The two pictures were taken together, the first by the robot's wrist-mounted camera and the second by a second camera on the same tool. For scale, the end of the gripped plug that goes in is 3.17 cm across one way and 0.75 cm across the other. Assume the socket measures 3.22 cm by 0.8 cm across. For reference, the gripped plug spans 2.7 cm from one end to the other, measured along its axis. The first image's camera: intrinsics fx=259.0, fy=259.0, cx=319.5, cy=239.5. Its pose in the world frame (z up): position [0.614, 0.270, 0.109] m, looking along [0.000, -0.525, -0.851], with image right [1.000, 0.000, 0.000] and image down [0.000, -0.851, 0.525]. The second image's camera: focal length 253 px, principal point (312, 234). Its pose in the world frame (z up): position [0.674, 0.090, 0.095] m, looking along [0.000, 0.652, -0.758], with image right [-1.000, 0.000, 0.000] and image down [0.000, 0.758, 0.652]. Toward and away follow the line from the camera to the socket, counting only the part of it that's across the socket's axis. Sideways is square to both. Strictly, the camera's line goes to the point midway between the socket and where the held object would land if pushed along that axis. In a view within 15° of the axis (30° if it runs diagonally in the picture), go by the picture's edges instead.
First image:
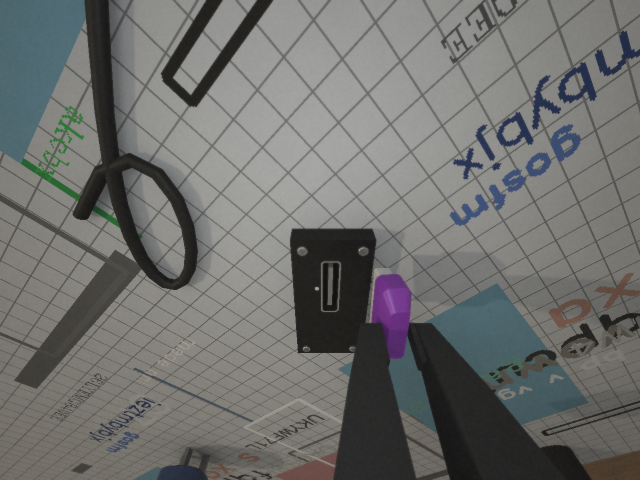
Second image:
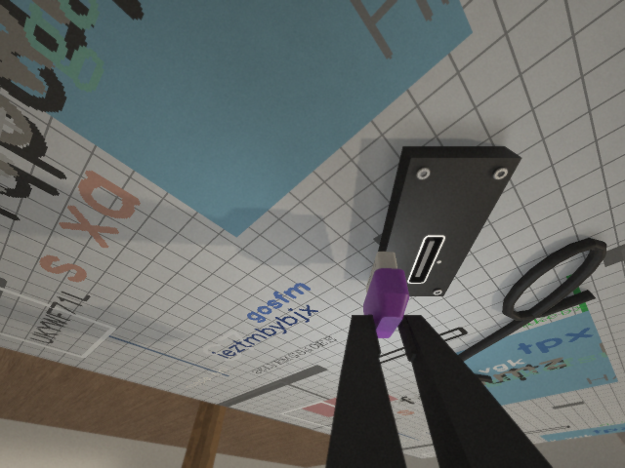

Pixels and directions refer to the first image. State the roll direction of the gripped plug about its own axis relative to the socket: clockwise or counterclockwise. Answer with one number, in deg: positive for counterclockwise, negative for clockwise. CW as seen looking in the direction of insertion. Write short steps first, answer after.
Across its leading end, its midline runs from (371, 296) to (386, 296)
Matched to the socket, that would run from (371, 296) to (386, 296)
So it's rolled about 0°
So: 0
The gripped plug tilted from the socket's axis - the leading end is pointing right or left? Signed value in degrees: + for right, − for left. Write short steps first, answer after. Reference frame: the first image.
Leading end at (379, 296)
20 mm back along its center line: (392, 325)
If it were straight, that would be at (388, 330)
The difference has a component of 4.2 px right
At about 2.44 px/mm, that's 4.2 / 2.44 = 1.7 mm
Its rear end leans asin(1.7 / 20) = 5° that way, so its leading end points left
So: -5
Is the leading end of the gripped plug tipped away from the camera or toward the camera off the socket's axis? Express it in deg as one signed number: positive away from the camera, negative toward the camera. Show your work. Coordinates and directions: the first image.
If it were straight, the gripped plug would be seen about 45° from end-on
It's seen about 38° from end-on
Its rear end leans 45 - 38 = 7° toward the camera, so its leading end points away from the camera
So: 7
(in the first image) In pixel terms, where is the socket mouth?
(330, 288)
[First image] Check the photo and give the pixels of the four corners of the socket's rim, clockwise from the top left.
(322, 262), (339, 262), (337, 310), (322, 310)
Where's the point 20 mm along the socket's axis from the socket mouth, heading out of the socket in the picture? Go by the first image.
(331, 319)
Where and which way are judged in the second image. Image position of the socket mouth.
(424, 261)
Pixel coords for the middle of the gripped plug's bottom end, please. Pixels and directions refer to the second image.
(378, 271)
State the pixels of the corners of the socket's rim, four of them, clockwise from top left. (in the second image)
(426, 236), (444, 236), (423, 282), (408, 282)
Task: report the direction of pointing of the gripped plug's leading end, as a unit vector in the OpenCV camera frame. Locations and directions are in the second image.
[0.06, -0.76, 0.65]
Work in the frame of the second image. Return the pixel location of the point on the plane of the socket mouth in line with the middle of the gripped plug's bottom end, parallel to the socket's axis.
(376, 261)
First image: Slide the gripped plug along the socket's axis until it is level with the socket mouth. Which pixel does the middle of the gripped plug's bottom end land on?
(376, 287)
